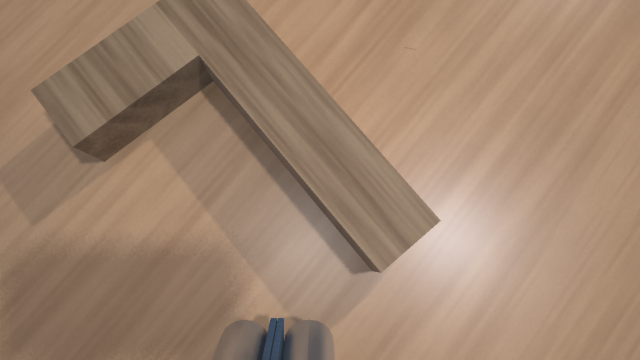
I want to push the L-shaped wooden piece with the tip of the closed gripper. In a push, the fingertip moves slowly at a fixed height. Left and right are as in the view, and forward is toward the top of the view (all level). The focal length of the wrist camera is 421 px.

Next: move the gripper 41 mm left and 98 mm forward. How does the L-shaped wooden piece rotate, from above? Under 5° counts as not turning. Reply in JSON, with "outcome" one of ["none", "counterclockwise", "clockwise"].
{"outcome": "clockwise"}

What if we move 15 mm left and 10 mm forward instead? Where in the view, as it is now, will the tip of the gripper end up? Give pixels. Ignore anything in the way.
[225, 303]
